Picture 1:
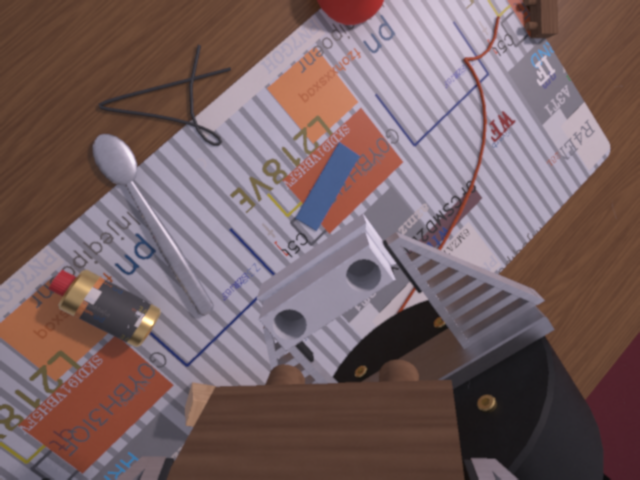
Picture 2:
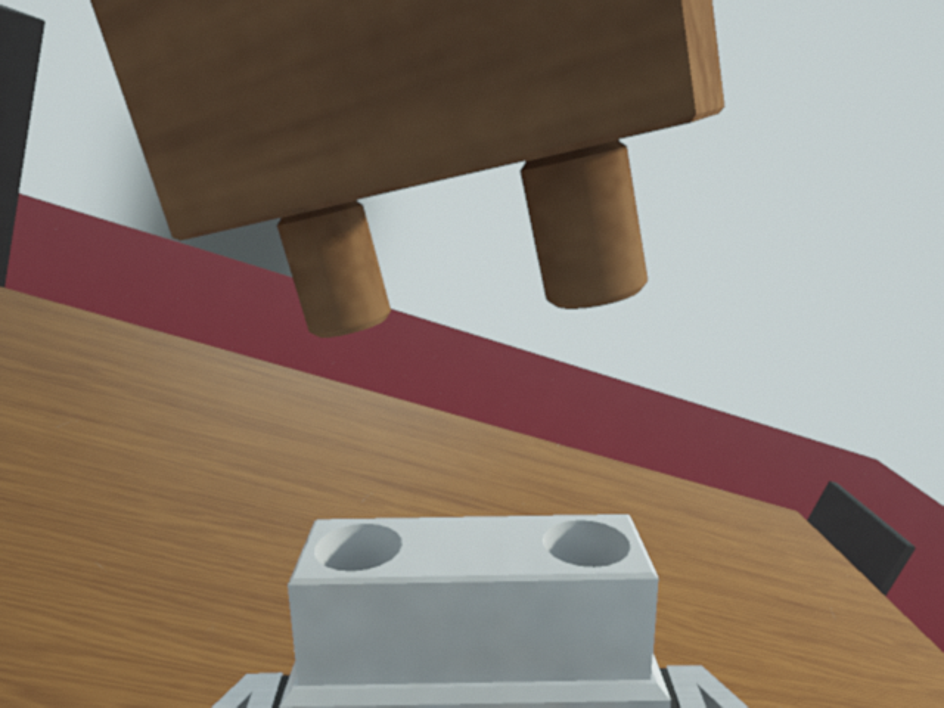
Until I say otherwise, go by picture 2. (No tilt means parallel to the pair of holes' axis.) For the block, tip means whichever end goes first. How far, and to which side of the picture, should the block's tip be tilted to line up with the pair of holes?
12° to the left
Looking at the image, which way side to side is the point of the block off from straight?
Right
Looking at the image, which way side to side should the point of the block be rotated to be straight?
Left
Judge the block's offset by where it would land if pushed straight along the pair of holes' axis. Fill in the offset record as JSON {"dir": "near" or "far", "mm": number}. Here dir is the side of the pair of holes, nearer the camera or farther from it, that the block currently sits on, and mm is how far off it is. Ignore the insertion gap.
{"dir": "near", "mm": 5.6}
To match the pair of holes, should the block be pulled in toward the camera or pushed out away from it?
Pushed out
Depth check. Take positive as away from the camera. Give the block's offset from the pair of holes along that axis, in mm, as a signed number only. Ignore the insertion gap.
-5.6
